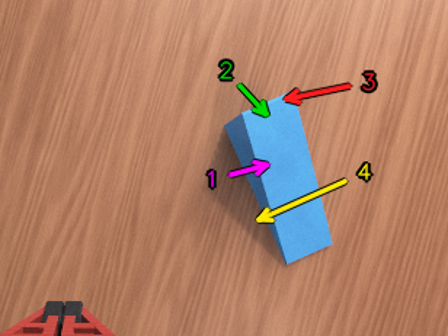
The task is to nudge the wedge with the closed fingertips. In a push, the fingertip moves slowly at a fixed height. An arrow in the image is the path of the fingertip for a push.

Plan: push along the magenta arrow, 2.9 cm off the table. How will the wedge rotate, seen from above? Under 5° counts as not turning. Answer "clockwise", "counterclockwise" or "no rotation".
no rotation
